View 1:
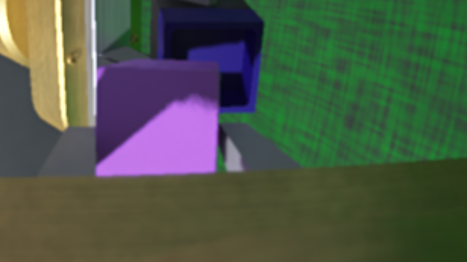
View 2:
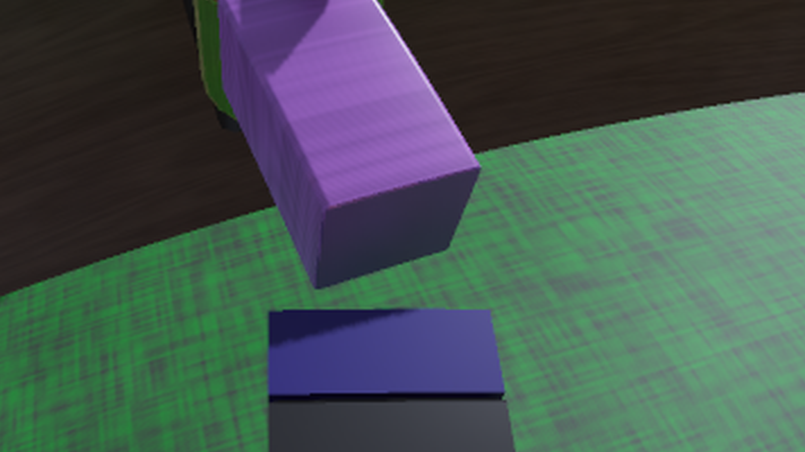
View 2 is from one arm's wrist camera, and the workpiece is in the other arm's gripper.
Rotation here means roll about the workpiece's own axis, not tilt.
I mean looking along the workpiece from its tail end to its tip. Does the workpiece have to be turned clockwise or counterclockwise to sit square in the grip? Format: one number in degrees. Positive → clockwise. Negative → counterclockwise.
-2
